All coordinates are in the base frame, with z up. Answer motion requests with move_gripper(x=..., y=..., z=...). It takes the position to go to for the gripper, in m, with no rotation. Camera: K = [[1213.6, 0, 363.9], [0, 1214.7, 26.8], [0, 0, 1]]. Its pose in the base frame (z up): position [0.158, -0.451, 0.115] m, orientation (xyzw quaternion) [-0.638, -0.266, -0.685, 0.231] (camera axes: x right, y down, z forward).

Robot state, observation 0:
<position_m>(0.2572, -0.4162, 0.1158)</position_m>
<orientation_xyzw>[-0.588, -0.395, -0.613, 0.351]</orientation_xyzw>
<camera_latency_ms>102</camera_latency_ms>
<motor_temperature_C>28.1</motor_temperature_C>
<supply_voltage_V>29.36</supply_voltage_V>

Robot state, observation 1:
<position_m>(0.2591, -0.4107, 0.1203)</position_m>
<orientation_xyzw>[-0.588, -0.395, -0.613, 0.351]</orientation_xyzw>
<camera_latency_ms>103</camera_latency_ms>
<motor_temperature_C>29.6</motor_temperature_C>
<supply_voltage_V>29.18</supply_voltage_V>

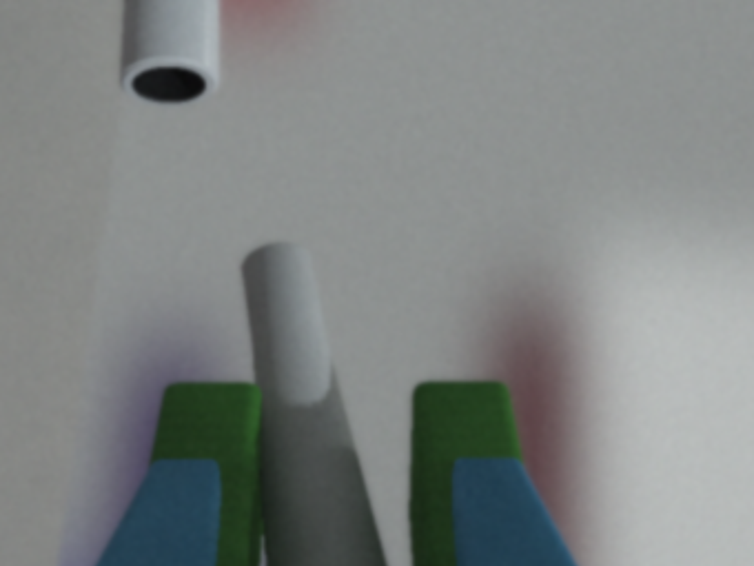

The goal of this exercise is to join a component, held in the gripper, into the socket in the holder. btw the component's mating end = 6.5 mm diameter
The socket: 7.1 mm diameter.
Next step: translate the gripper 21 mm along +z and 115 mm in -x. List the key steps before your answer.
Now at (0.2591, -0.4107, 0.1203)
Move by (-0.1150, 0.0000, 0.0210)
x: 0.2591 - 0.1150 = 0.1441
y: -0.4107 + 0.0000 = -0.4107
z: 0.1203 + 0.0210 = 0.1413
Final answer: move_gripper(x=0.1441, y=-0.4107, z=0.1413)
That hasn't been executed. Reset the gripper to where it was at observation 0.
move_gripper(x=0.2572, y=-0.4162, z=0.1158)
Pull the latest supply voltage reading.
29.18 V
